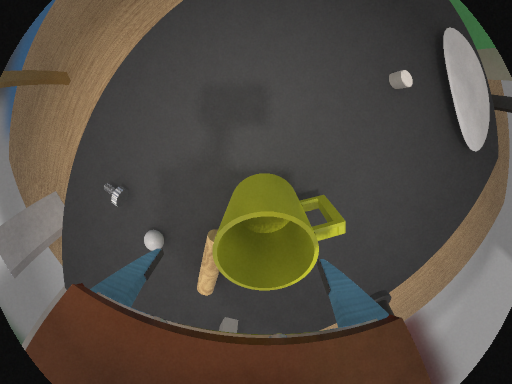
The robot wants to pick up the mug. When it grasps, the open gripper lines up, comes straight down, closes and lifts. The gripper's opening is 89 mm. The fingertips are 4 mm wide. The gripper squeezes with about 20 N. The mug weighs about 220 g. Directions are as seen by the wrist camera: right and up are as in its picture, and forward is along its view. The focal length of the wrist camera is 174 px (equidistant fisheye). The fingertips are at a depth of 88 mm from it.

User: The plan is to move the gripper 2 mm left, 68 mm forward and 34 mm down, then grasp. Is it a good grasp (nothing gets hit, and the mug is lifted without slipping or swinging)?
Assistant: No

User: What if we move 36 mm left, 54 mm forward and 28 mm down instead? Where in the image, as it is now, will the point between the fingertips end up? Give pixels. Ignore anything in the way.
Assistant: (204, 264)

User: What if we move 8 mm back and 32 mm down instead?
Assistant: (237, 314)

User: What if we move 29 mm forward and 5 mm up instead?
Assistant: (241, 237)

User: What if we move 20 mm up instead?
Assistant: (236, 223)
